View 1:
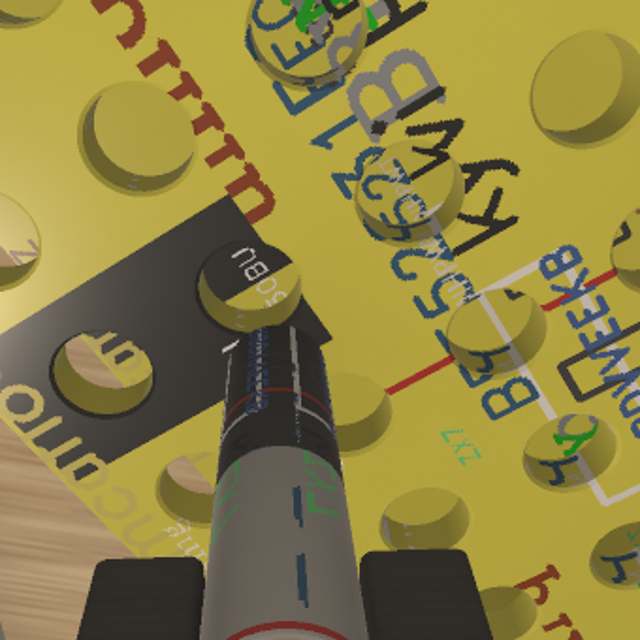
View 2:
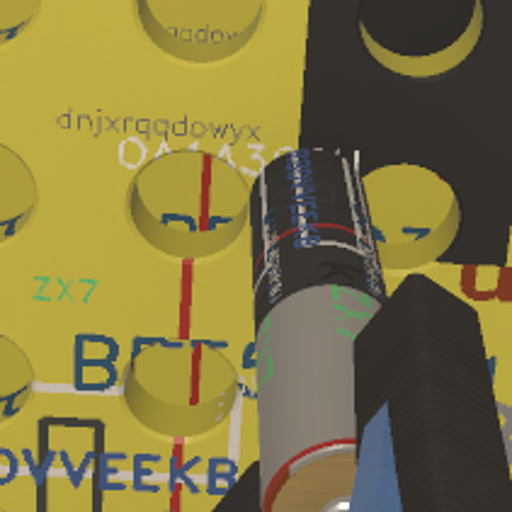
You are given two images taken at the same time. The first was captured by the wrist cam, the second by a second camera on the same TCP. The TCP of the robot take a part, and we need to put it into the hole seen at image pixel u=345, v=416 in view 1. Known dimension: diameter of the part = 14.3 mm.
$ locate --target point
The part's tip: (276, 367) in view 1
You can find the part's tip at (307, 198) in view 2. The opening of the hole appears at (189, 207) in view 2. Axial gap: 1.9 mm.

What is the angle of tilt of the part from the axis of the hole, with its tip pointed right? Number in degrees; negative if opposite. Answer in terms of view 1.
0
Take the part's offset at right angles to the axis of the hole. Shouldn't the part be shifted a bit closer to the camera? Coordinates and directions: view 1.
No
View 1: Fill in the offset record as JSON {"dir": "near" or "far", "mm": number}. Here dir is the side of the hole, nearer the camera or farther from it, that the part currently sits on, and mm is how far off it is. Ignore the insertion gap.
{"dir": "near", "mm": 11}
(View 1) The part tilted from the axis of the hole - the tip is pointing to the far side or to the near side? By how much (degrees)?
5 degrees to the far side
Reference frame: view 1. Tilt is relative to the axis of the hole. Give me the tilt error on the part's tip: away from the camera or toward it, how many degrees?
Away from the camera, 5°
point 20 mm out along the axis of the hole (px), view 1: (361, 519)
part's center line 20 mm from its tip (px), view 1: (279, 455)
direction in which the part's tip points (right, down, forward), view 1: [-0.02, -0.27, 0.96]
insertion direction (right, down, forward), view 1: [-0.02, -0.35, 0.94]
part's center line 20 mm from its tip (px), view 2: (320, 297)
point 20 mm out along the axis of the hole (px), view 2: (171, 299)
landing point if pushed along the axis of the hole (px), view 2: (307, 190)
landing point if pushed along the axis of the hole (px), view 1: (276, 359)
